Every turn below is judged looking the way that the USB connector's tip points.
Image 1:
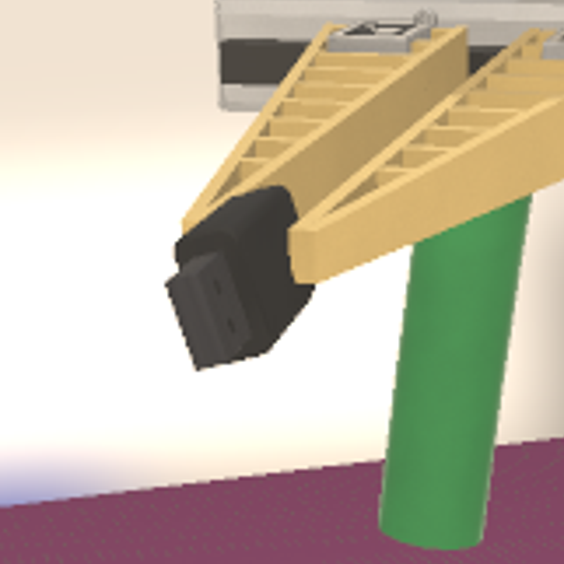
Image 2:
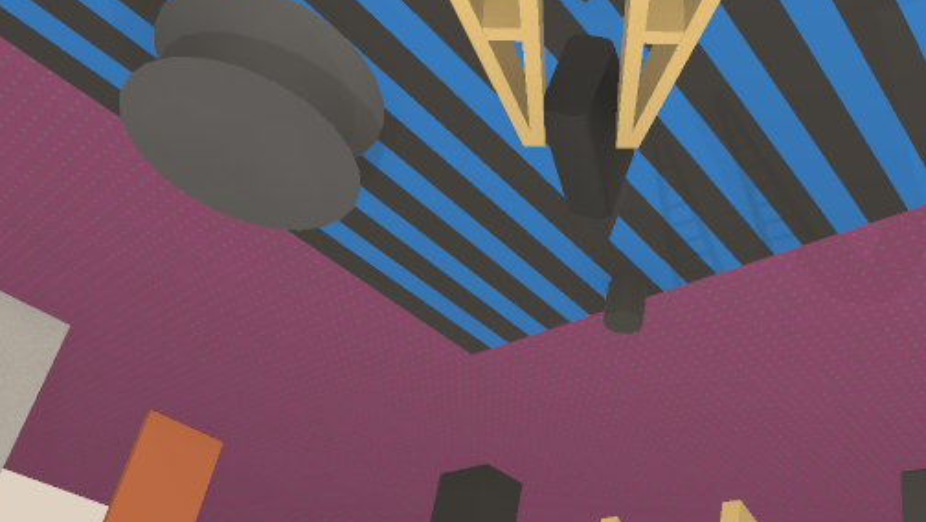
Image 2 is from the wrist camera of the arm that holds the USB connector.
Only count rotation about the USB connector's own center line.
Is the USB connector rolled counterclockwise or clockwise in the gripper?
clockwise
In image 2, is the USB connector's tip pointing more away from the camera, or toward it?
away
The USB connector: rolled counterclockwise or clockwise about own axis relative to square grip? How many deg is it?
clockwise, 18 degrees
